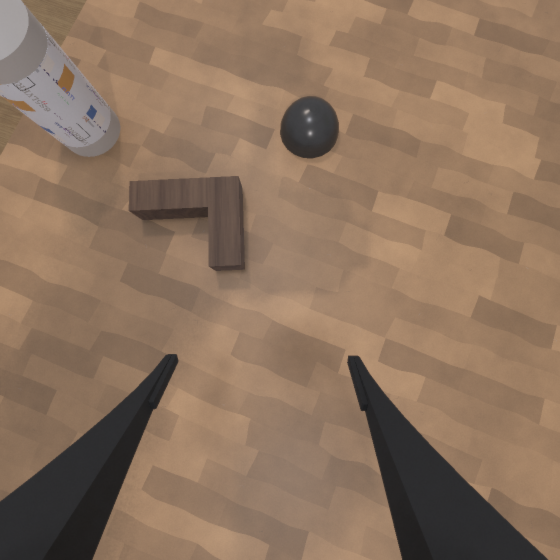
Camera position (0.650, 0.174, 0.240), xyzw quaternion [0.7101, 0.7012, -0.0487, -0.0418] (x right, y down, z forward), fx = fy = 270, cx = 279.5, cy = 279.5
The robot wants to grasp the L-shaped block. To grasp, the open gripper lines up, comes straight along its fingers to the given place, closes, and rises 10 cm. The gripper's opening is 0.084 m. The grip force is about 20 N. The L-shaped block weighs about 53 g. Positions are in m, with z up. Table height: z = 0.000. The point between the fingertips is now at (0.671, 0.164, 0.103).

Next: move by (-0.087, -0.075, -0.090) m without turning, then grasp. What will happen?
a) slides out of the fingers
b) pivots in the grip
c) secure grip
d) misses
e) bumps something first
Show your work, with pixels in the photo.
Open fingertips: (135, 240) and (232, 240)
Their height above the table: 0.013 m
Way in: a finger hits the L-shaped block at (231, 248).
Answer: e
